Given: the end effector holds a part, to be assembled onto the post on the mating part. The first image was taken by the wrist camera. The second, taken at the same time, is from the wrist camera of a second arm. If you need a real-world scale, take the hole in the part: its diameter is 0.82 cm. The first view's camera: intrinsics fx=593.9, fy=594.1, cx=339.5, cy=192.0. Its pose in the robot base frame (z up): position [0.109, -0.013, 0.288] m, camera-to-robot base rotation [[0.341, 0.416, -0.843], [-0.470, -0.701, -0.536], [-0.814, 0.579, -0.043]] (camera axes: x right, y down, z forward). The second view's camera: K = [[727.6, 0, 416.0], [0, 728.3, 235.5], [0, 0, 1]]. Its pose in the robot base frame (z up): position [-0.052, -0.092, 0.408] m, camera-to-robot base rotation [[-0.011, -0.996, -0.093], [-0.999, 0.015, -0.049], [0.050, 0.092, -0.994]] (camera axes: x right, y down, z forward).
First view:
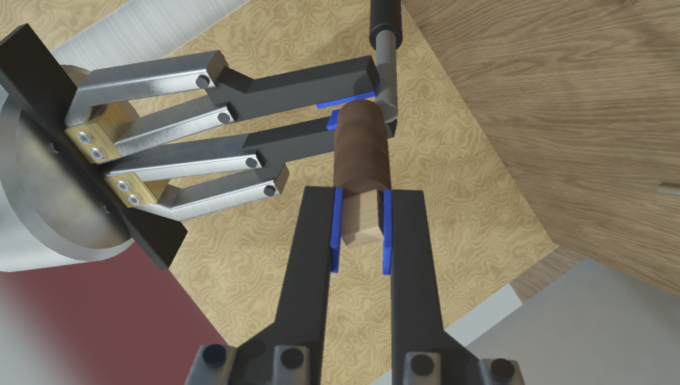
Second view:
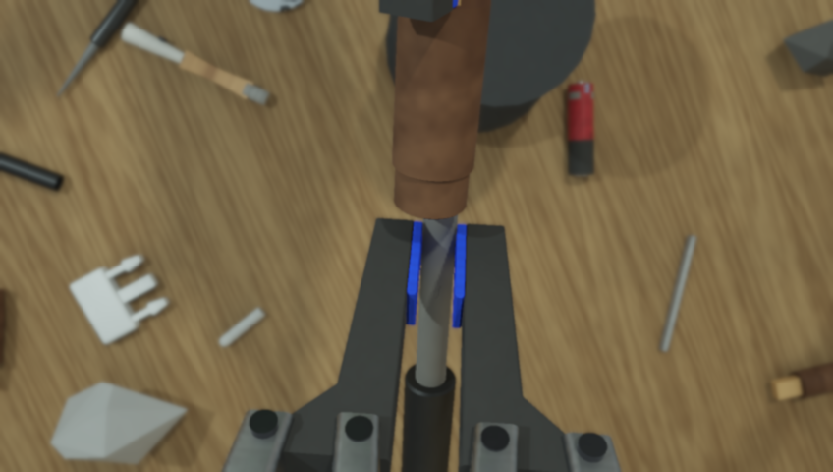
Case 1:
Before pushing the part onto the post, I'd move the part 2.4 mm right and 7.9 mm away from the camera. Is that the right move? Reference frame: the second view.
Not yet. Swing the part's tail end 2° toward the camera, pivoting on its leading end. Then make that move, and guide it straight on.
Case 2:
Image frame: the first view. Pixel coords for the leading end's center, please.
(360, 118)
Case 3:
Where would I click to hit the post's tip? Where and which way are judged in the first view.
(386, 112)
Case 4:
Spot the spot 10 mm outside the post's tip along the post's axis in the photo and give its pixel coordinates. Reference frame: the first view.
(386, 130)
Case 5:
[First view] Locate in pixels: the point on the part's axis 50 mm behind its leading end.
(363, 226)
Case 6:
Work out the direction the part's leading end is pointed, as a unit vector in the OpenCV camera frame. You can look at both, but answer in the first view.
[0.01, -0.65, 0.76]
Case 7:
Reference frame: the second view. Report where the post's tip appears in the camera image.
(441, 194)
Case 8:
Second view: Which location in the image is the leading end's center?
(430, 202)
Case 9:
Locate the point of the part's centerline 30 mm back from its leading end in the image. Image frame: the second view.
(440, 56)
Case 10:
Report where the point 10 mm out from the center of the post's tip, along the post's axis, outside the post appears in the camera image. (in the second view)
(444, 152)
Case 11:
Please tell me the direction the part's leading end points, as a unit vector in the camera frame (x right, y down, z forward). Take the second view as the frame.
[-0.06, 0.86, 0.50]
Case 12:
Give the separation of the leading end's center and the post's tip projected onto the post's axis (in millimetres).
2.3 mm
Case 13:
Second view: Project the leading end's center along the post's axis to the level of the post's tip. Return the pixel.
(429, 212)
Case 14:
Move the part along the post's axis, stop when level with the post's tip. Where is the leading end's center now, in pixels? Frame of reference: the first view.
(360, 114)
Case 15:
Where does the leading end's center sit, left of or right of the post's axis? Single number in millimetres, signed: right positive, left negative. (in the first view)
-8.2
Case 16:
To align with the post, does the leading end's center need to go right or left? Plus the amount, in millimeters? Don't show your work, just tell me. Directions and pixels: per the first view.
right, 8.2 mm
